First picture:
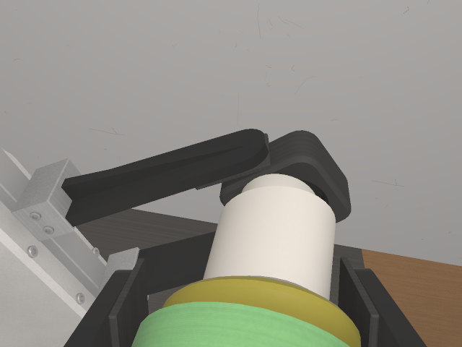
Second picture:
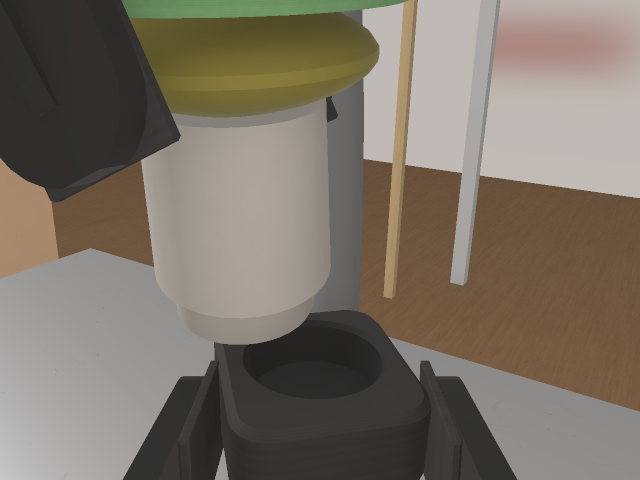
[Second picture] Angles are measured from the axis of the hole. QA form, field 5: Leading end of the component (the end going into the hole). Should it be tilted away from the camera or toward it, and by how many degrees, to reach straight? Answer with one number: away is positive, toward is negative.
-6°

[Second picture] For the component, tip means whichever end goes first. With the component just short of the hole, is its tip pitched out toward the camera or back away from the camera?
Back away from the camera

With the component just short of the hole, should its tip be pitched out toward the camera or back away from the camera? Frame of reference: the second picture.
Out toward the camera

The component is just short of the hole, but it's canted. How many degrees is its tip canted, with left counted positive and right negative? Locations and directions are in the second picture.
-3°

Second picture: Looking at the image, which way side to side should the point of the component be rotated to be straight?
Left

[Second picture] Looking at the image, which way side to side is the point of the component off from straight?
Right

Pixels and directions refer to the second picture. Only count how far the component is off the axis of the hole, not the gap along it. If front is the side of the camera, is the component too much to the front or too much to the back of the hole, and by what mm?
Too much to the back, 1.5 mm.

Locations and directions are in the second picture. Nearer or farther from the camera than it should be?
farther

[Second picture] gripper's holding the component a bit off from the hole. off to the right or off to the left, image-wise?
to the left

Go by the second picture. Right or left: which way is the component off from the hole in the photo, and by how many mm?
Left, 13.8 mm
